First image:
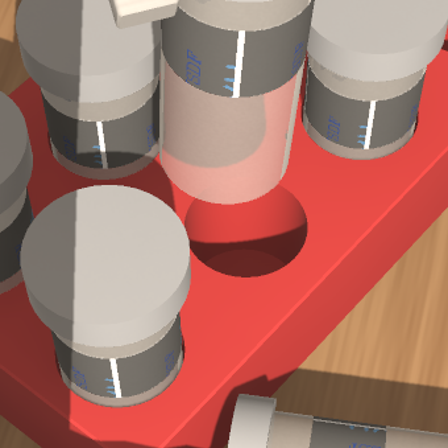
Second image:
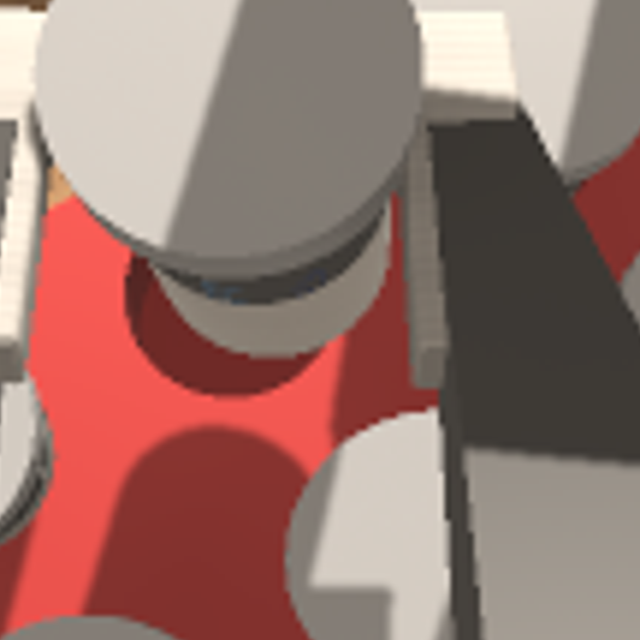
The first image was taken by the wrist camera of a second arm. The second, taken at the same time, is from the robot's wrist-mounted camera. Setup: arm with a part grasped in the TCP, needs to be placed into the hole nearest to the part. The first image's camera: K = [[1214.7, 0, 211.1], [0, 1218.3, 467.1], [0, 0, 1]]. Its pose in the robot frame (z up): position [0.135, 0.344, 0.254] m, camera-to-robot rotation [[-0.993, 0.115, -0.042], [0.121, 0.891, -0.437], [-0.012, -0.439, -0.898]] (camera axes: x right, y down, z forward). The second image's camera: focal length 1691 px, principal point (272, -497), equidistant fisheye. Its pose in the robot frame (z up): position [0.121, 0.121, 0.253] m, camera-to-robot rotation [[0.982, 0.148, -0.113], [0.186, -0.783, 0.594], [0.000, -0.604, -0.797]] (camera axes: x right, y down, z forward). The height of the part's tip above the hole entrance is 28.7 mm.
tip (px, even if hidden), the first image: (223, 154)
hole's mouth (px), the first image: (245, 226)
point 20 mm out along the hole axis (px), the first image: (247, 171)
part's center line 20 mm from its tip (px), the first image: (229, 89)
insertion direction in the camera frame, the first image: [0.01, 0.44, 0.90]
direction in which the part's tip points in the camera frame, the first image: [-0.05, 0.44, 0.90]
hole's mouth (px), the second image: (231, 293)
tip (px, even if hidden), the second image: (273, 246)
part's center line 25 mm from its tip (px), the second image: (259, 193)
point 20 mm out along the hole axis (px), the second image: (228, 265)
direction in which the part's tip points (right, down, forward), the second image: [0.06, 0.62, 0.78]
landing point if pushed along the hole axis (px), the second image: (273, 288)
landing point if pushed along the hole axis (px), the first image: (224, 234)
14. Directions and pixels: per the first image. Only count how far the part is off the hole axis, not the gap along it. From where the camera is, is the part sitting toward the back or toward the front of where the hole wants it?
front
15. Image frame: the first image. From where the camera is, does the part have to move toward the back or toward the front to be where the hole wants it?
back
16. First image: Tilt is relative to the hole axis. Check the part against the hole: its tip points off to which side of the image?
Left
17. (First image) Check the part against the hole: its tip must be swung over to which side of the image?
Right
